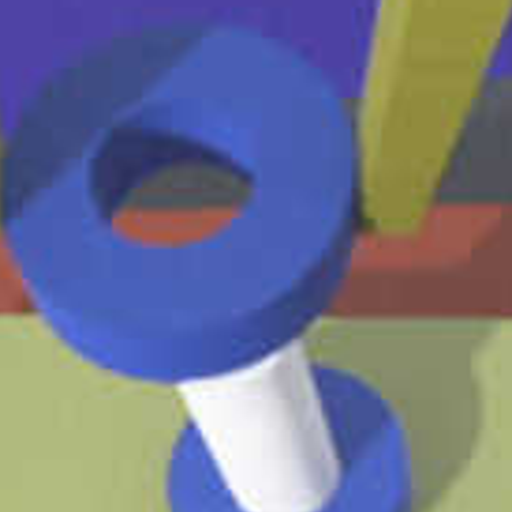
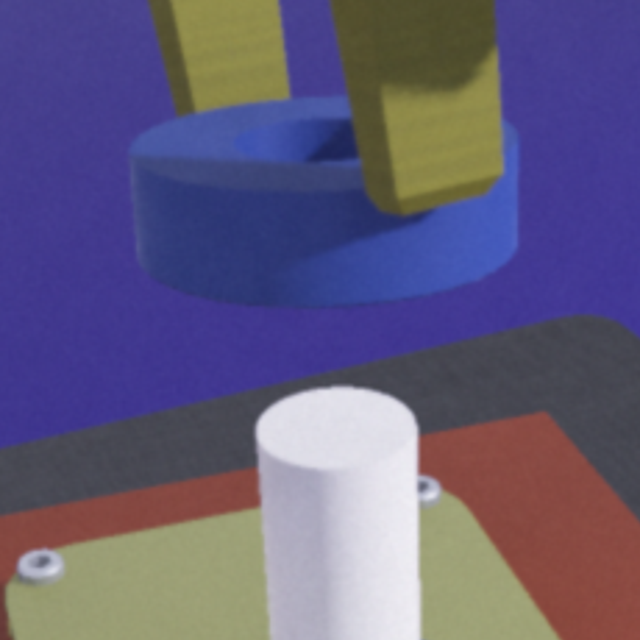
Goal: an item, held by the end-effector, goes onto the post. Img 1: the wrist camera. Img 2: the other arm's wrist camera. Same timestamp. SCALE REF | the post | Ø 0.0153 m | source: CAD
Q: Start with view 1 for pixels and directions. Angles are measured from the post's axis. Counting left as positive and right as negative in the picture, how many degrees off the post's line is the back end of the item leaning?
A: -5°

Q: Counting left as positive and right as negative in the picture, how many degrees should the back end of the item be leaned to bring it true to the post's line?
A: 5°

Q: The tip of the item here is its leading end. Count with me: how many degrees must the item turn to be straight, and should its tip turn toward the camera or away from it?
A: 5 degrees, toward the camera.
